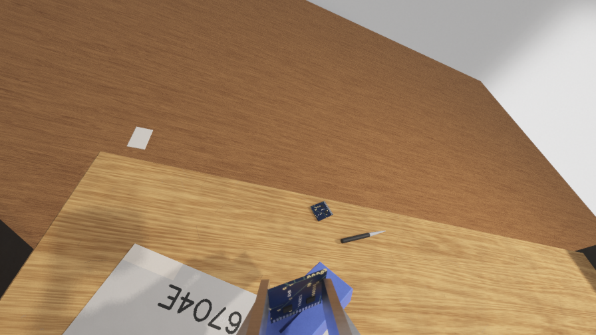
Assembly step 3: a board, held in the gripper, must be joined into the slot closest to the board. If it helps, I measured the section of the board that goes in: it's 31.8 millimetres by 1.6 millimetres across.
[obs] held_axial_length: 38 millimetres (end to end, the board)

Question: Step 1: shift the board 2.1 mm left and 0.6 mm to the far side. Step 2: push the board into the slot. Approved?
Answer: No. That move goes the wrong way. Swing the board's back end 2° left and 3° to the far side, pivoting on its leading end. Turn it 23° counterclockwise, as seen from its back end. Shift the board 2.1 mm right and 0.6 mm to the far side. Then push it straight in.
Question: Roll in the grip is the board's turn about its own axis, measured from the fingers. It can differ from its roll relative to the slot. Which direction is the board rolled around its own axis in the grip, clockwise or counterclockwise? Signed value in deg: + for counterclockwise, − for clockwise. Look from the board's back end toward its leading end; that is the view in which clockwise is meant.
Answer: 20
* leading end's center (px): (296, 311)
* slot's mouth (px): (299, 311)
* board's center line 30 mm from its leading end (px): (297, 287)
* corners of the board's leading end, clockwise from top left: (270, 320), (319, 300), (321, 303), (271, 323)
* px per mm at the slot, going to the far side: 1.7
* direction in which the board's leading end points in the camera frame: [-0.03, 0.79, 0.62]
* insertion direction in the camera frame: [0.01, 0.82, 0.57]
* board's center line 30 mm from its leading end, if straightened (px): (295, 284)
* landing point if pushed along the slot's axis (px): (296, 312)
